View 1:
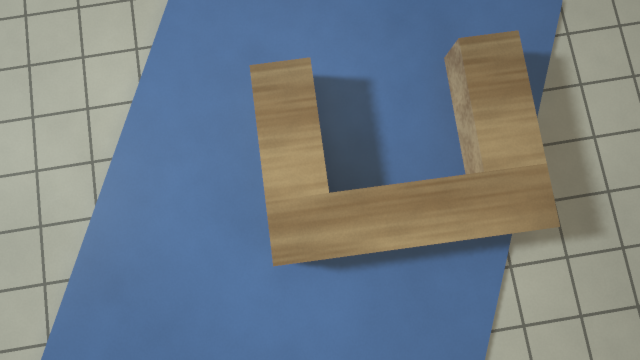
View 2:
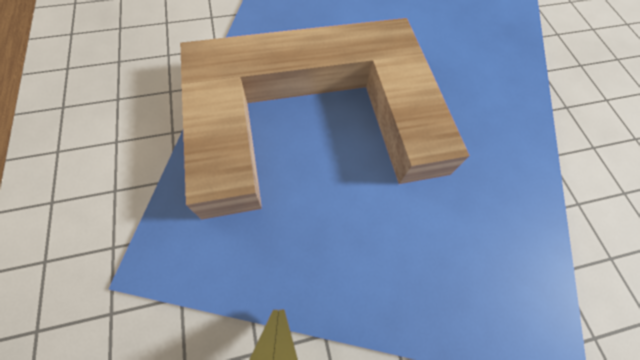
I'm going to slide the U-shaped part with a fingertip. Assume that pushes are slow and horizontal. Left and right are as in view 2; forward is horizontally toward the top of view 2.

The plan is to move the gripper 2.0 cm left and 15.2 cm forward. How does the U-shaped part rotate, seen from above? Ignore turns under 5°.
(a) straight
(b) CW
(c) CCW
b
